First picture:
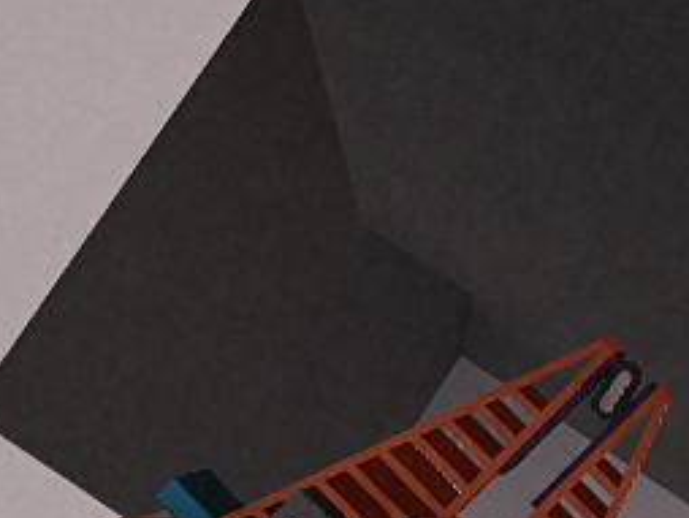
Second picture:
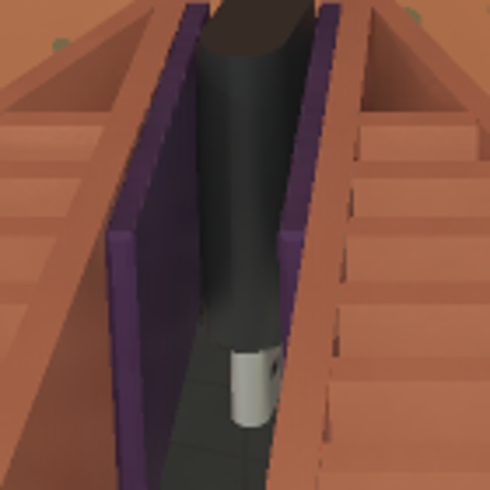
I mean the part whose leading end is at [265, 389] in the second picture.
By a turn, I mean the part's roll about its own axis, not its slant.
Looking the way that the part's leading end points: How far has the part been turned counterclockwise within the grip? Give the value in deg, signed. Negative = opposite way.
-12.0
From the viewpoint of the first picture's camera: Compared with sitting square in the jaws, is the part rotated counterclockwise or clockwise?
counterclockwise
